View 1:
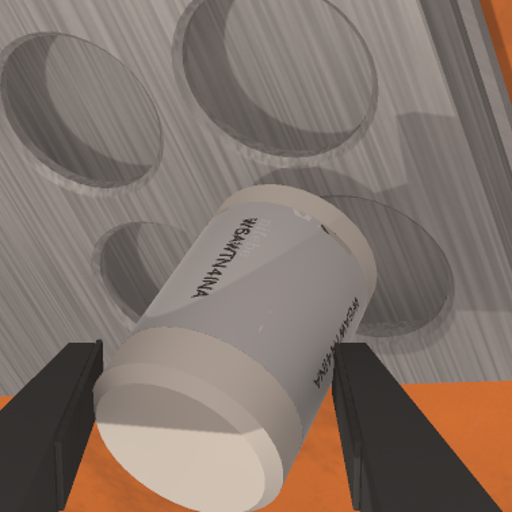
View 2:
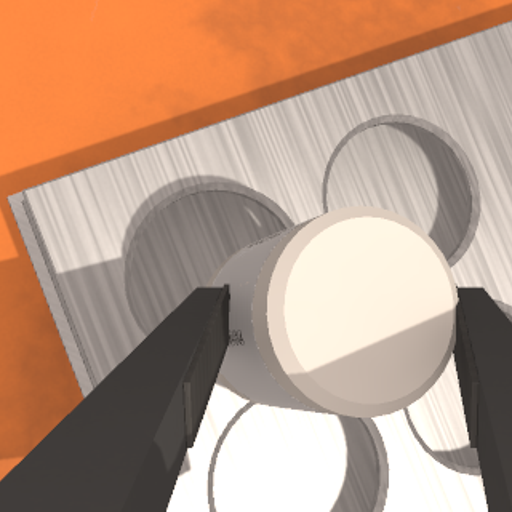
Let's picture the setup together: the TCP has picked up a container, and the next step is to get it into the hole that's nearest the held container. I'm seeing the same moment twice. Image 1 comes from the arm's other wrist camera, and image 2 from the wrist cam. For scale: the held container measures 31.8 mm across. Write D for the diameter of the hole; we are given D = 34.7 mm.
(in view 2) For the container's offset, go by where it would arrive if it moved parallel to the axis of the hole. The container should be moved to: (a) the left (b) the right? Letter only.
a
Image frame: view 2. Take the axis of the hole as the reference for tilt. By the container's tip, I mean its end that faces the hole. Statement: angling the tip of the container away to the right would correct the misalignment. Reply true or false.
true
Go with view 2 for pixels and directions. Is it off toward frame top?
No
